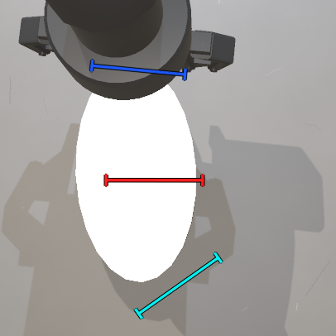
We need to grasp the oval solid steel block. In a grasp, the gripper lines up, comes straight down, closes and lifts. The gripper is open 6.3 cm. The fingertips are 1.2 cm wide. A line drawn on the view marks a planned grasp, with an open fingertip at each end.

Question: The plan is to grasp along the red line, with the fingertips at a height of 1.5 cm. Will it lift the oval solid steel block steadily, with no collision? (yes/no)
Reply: no
